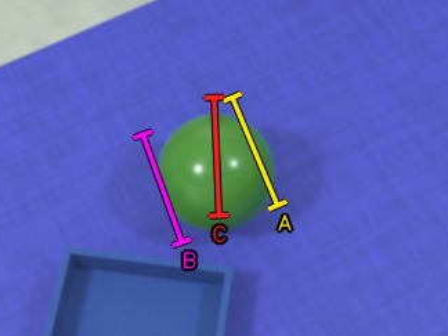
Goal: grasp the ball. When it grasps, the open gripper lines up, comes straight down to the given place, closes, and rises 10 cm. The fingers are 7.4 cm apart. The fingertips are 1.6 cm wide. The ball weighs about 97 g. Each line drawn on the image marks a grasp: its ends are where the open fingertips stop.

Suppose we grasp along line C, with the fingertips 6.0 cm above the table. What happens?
It slips out of the fingers as they lift.
